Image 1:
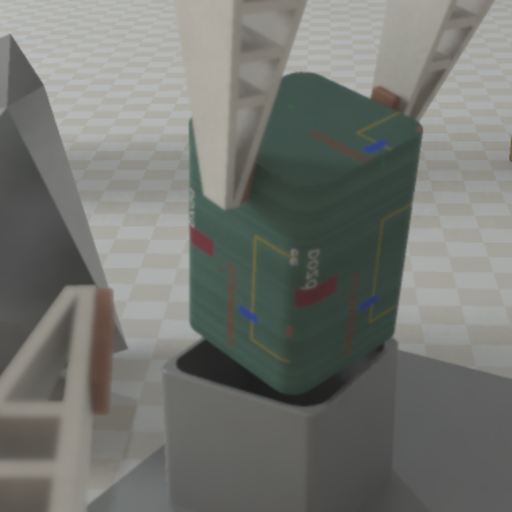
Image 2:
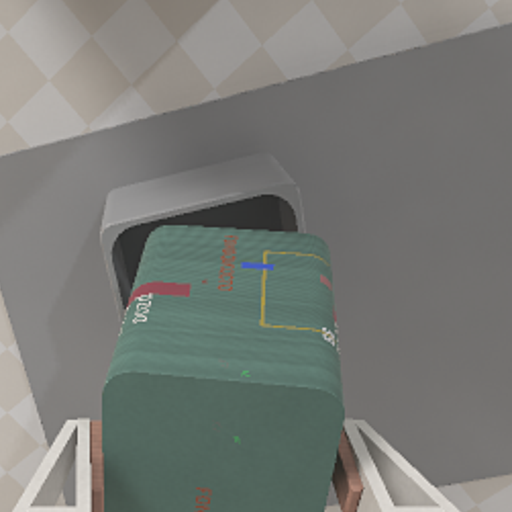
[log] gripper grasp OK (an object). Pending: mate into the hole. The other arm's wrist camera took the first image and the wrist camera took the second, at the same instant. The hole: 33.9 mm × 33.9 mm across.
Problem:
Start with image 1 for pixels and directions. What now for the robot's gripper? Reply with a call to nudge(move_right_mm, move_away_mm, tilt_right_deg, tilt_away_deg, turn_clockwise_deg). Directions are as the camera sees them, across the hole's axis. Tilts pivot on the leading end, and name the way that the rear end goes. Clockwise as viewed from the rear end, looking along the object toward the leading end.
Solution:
nudge(-2.1, -1.6, -3, 13, -15)
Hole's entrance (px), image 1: (281, 353)
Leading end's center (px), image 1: (291, 325)
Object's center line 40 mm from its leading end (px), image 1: (303, 153)
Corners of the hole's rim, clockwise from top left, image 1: (164, 367), (253, 304), (394, 340), (314, 412)
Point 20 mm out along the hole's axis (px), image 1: (281, 263)
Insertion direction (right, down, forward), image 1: [0.04, 0.90, 0.43]
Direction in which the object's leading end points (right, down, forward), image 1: [0.01, 0.79, 0.62]
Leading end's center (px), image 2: (230, 310)
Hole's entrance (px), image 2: (213, 299)
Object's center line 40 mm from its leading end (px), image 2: (216, 447)
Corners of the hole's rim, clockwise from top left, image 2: (105, 232), (291, 187), (316, 362), (145, 397)
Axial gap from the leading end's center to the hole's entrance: 5.5 mm
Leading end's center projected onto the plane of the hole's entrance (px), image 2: (227, 301)
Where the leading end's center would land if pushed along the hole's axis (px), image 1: (291, 349)
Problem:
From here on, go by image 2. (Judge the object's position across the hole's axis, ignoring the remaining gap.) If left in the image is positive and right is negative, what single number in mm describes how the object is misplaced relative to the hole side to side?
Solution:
-2.4 mm
